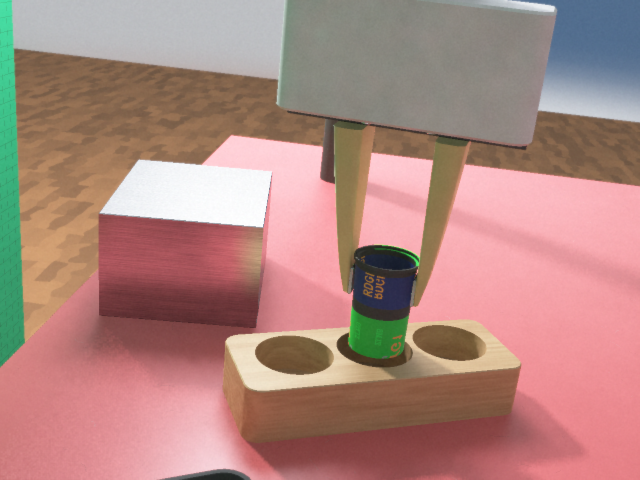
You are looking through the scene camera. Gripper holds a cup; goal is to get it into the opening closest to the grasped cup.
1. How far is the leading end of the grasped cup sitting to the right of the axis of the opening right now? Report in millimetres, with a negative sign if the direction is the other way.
0.5
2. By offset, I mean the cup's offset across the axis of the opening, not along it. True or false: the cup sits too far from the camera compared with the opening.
True
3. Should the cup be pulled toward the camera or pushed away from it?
pulled
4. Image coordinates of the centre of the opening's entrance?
[374, 348]
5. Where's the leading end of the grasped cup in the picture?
[375, 344]
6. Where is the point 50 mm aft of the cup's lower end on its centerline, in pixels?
[386, 267]
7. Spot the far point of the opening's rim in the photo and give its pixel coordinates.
[376, 330]
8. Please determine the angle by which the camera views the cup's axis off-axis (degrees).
62 degrees
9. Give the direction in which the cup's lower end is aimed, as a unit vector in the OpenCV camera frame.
[-0.09, 0.93, 0.36]
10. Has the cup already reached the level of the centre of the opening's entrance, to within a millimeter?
Yes
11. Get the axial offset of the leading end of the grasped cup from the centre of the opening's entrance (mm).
0.1 mm
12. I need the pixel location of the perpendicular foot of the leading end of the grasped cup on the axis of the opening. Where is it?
[374, 347]
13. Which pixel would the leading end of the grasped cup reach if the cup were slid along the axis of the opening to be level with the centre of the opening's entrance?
[375, 345]
